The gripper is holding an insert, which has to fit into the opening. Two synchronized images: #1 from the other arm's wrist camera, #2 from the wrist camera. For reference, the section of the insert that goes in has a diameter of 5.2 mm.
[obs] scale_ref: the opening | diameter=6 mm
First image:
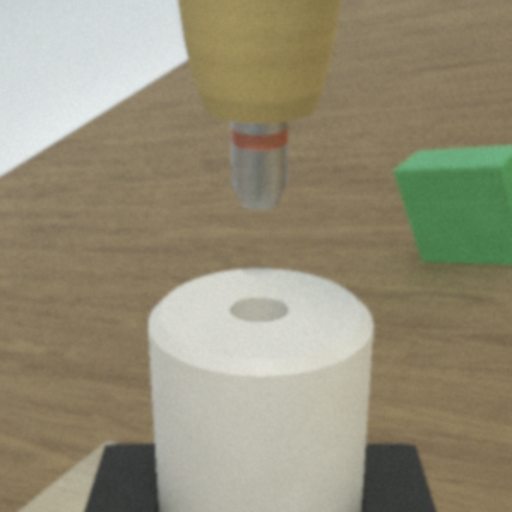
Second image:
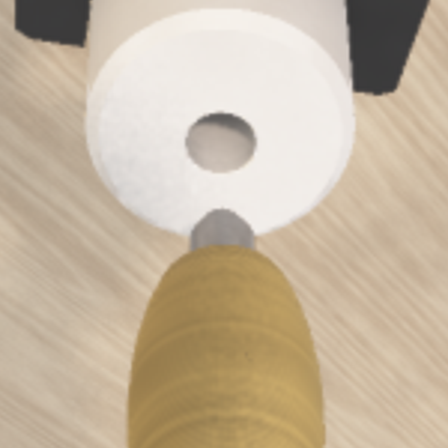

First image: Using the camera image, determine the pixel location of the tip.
x=259, y=203
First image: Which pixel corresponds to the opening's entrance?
x=259, y=308
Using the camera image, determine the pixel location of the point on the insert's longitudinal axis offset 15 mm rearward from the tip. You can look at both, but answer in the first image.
x=259, y=37
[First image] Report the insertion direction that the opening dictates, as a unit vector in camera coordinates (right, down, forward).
[0.00, 0.81, 0.58]
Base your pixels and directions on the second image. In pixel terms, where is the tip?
x=222, y=225
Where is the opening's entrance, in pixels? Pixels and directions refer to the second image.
x=220, y=144
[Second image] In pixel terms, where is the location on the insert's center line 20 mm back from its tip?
x=225, y=393
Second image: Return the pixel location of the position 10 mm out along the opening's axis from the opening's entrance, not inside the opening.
x=221, y=218
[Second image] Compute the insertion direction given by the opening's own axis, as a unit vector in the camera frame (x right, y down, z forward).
[-0.01, -0.78, 0.62]
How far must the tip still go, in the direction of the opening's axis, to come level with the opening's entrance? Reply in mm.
11 mm
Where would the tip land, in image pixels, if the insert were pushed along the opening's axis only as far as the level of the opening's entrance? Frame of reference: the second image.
x=220, y=144
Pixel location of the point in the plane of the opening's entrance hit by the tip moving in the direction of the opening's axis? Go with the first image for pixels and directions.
x=259, y=308
